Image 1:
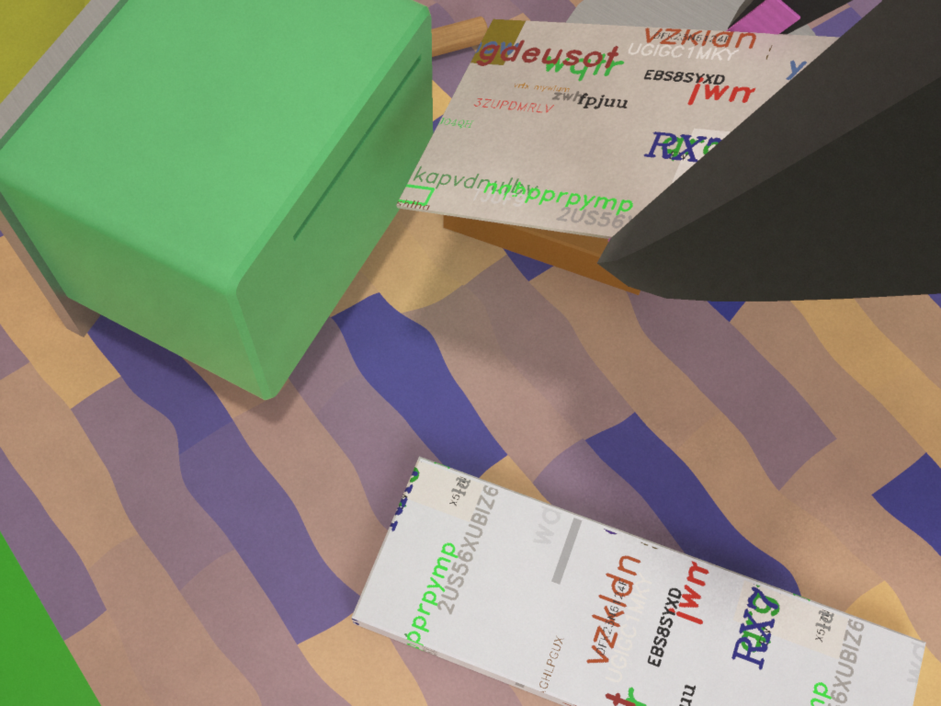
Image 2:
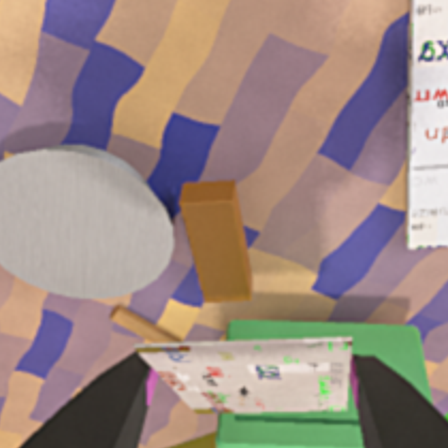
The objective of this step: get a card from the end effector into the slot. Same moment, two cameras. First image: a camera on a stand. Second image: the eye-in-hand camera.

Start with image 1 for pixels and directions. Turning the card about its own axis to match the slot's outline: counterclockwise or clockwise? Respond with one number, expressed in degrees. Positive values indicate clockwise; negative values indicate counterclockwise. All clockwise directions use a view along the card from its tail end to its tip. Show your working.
Across its tip, its midline runs from (398, 201) to (490, 24)
Matched to the slot, that would run from (397, 199) to (491, 26)
So it's rolled about 1° counterclockwise
Final answer: 1
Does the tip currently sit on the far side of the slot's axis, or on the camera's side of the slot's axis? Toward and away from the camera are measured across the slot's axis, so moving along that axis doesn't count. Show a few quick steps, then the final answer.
Image 1: tip at (446, 109), slot at (360, 144)
Image 2: tip at (270, 410), slot at (307, 420)
Let g be the gap along the axis, d the offset away from image 1's camera, and s the offset downward in image 1
s ≈ -14.7 mm
In image 1 it looks 14.1 mm out along the axis: 0.94 g + 0.34 d + 0.01 s = 14.1
In image 2 it looks -13.4 mm across the axis (right is positive): -0.6 d + 0.8 s = -13.4
Solving: g = 14.2 mm, d = 2.7 mm
Final answer: Far side
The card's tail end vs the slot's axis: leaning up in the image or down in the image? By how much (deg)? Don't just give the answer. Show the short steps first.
Tip at (446, 109)
50 mm back along its center line: (661, 130)
If it were straight, that would be at (653, 203)
The difference has a component of 66.2 px up in the image
At about 4.97 px/mm, that's 66.2 / 4.97 = 13.3 mm
Its tail end leans asin(13.3 / 50) = 15° that way, so its tip points down in the image
Final answer: Up, 15 degrees
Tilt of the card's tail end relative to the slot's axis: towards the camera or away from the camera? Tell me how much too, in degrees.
Towards, 16 degrees
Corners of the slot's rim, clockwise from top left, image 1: (421, 53), (421, 59), (294, 242), (293, 236)
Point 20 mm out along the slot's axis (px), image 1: (439, 181)
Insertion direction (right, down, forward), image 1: [-0.88, -0.44, 0.18]
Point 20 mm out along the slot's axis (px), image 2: (310, 389)
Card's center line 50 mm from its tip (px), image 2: (256, 377)
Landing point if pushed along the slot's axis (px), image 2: (270, 432)
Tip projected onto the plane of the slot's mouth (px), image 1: (390, 84)
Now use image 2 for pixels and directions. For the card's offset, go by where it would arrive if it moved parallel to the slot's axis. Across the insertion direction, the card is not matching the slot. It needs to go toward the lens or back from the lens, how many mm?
Back from the lens, 6.0 mm.
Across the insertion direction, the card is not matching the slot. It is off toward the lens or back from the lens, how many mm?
Toward the lens, 6.0 mm.
